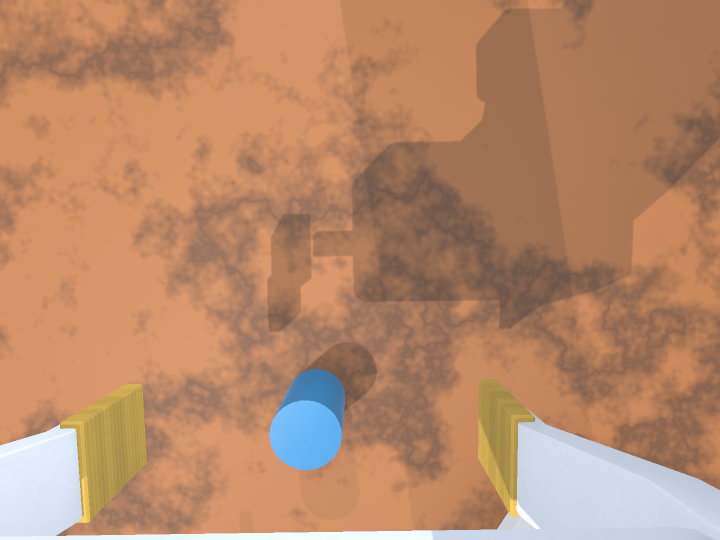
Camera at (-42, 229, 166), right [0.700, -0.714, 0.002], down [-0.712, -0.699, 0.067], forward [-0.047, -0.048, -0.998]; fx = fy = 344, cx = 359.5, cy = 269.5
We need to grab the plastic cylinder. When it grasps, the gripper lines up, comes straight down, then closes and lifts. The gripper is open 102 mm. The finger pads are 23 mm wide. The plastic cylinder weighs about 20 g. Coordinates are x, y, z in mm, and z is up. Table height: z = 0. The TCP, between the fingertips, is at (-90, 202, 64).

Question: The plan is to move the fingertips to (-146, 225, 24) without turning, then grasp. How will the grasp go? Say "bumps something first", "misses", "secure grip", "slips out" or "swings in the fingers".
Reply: bumps something first
